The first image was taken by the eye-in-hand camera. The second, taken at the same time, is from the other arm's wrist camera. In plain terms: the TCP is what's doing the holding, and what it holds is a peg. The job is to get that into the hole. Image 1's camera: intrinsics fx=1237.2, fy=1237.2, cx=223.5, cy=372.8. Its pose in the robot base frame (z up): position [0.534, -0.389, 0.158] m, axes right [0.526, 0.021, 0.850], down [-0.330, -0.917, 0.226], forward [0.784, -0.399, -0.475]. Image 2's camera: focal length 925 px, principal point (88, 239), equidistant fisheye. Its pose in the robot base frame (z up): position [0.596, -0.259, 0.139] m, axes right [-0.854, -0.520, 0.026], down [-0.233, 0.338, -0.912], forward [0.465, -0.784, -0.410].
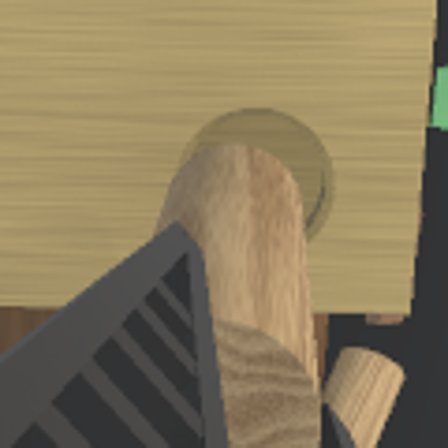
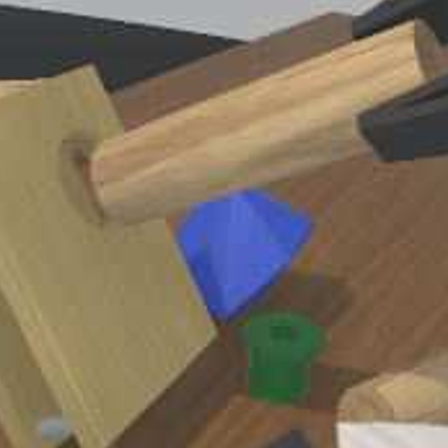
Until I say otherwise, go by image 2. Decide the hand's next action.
Swing the peg's back end 2° up in the image, pivoting on its tip. Shift the peg 3.2 mm up in the image and 2.8 mm closer to the camera. Then slide it straight in.
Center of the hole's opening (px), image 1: (254, 188)
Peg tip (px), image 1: (233, 211)
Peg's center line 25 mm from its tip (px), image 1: (228, 256)
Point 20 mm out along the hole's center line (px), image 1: (257, 224)
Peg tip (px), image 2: (120, 182)
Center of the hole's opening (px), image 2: (95, 179)
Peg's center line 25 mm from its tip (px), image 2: (204, 152)
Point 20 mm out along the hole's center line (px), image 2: (159, 151)
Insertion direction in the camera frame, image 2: [-0.74, 0.28, 0.61]
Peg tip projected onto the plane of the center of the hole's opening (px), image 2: (106, 188)
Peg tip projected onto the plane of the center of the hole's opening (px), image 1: (233, 203)
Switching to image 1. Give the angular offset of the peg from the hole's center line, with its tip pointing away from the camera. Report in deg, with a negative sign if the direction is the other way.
+2
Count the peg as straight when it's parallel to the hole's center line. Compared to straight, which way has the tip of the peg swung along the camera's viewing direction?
Away from the camera
